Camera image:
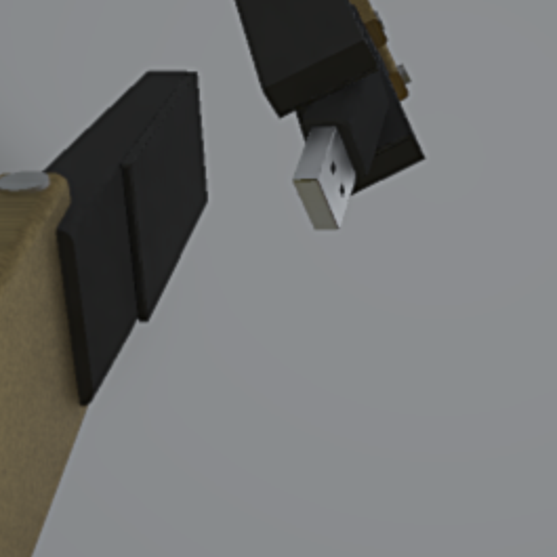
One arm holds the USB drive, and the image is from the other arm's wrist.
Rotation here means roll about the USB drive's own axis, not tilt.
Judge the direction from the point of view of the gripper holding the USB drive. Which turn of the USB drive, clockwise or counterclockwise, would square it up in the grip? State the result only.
clockwise
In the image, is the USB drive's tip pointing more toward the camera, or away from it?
toward
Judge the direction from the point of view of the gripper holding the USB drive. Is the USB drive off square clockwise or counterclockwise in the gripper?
counterclockwise
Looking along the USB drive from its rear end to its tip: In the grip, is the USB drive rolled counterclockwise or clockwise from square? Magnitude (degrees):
7.8° counterclockwise
